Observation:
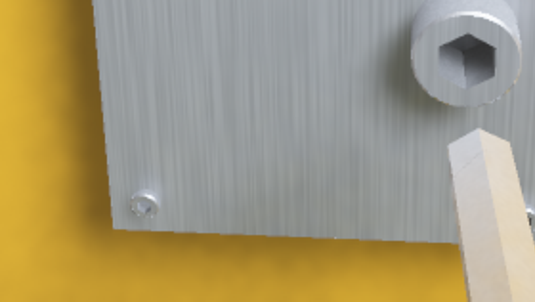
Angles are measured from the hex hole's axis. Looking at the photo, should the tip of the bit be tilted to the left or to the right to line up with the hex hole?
To the right.
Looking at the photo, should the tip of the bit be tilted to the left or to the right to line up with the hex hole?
To the right.
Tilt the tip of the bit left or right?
Right
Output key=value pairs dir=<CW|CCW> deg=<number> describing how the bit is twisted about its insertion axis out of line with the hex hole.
dir=CCW deg=3
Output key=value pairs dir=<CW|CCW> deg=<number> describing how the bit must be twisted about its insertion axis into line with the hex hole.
dir=CW deg=3
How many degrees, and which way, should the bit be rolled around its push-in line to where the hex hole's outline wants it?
3° clockwise.
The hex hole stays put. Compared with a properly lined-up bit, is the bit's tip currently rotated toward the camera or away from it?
The tip is rotated 3° away from the camera.
